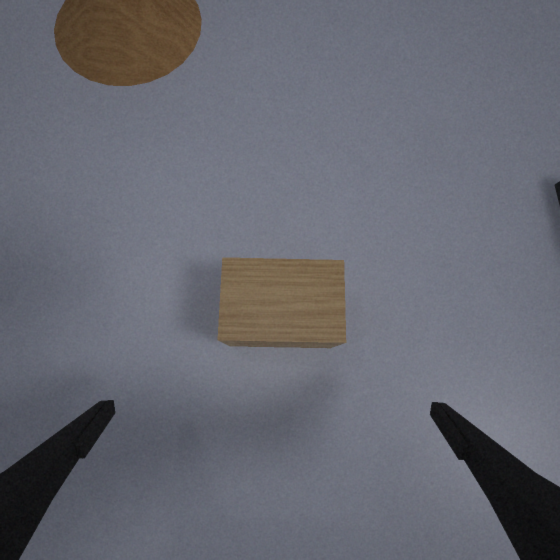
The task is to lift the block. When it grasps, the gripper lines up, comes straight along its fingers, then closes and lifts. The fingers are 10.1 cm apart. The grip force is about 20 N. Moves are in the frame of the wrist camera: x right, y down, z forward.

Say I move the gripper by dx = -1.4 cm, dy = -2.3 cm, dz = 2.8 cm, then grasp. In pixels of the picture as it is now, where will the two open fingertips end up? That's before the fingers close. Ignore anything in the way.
(111, 324) and (365, 326)

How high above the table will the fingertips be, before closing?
2.0 cm

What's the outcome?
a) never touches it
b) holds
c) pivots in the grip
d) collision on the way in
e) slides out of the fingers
b
